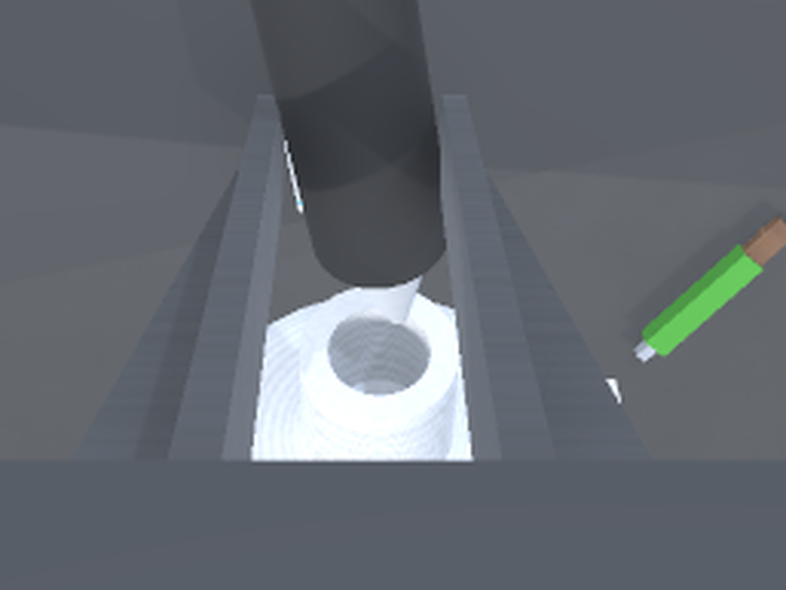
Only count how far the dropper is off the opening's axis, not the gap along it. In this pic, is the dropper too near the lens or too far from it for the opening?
Too far

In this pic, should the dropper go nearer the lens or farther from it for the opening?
Nearer

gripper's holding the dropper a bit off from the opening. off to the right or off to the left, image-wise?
to the right

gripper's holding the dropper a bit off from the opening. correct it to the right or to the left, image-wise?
to the left

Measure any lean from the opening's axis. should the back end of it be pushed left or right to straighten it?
right
